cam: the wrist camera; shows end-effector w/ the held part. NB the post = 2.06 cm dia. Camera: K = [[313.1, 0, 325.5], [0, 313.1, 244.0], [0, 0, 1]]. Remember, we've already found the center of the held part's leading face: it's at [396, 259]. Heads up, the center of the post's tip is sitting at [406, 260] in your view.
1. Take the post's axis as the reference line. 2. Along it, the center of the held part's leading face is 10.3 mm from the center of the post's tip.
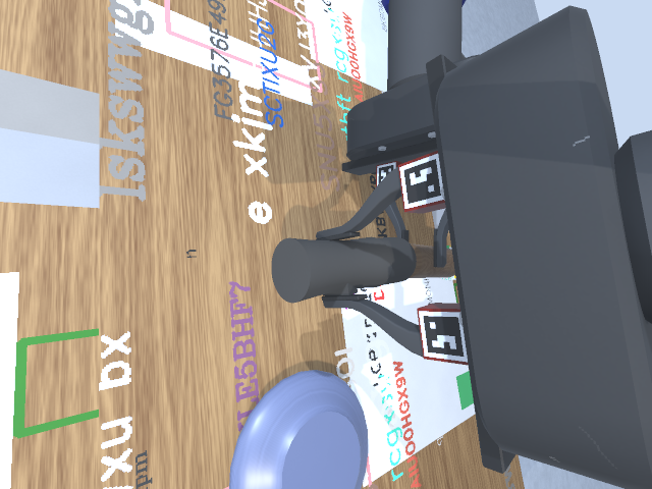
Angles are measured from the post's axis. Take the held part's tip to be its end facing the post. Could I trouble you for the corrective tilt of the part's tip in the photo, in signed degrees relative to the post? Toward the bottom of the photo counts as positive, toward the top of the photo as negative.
+5°
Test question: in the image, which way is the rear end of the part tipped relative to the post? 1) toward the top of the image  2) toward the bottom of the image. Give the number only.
2
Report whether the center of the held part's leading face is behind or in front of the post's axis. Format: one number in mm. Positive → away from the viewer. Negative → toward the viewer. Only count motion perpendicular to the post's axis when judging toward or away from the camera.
-0.1
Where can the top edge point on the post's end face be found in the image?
[407, 243]
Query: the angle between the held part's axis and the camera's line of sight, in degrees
34°
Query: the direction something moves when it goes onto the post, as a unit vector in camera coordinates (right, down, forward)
[0.73, 0.07, 0.68]
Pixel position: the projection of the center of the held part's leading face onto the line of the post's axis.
[396, 259]
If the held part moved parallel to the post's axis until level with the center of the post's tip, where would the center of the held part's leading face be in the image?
[406, 260]
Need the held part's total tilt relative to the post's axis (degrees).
5°
